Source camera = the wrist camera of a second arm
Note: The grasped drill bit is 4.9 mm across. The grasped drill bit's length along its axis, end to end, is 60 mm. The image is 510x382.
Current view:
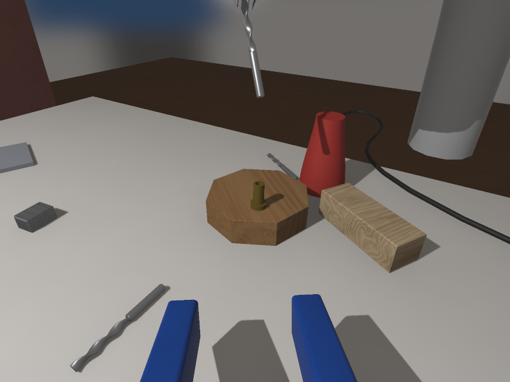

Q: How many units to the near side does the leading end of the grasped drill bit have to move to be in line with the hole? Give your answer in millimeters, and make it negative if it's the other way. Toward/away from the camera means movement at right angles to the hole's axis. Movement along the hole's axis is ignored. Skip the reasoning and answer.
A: 0.0

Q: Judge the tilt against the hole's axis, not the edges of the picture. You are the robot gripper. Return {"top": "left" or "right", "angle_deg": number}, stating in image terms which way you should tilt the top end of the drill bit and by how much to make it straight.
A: {"top": "right", "angle_deg": 12}

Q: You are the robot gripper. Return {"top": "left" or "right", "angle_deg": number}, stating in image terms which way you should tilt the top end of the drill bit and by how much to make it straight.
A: {"top": "right", "angle_deg": 12}

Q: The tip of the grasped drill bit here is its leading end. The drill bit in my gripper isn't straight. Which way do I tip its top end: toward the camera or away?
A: Toward the camera.

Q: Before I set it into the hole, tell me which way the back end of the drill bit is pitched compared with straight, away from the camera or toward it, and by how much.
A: Away from the camera by 24°
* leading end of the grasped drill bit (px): (260, 97)
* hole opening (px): (258, 183)
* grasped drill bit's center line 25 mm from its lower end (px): (253, 55)
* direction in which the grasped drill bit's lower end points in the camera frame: [0.18, 0.98, 0.12]
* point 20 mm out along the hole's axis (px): (259, 158)
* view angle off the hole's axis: 60 deg
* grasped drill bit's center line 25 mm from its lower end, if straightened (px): (261, 53)
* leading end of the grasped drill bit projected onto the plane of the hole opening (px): (258, 183)
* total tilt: 27 deg
